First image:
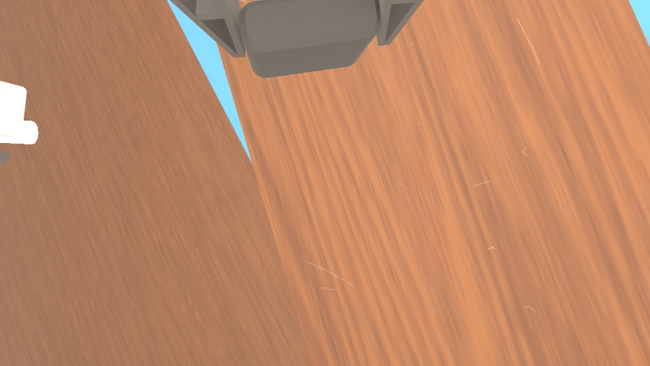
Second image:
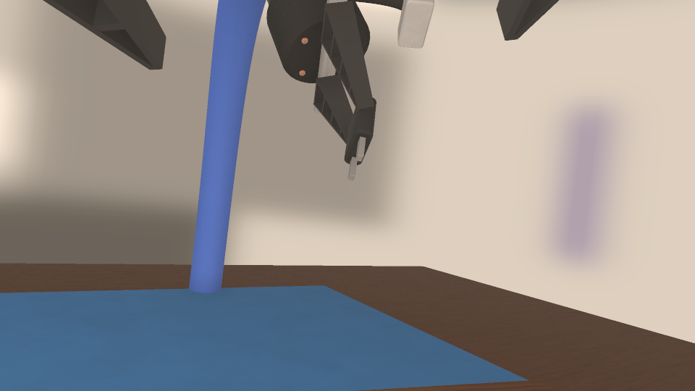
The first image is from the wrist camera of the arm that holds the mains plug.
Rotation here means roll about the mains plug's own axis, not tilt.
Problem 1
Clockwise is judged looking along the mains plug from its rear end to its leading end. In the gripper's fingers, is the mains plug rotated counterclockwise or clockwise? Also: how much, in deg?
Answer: Counterclockwise, 4°
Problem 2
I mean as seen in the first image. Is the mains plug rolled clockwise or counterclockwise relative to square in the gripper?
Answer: Counterclockwise
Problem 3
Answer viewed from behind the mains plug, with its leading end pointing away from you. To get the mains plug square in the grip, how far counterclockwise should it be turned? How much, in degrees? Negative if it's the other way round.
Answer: -4
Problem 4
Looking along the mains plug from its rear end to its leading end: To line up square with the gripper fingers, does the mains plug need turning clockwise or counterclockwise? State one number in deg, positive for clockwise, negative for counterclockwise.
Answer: 4
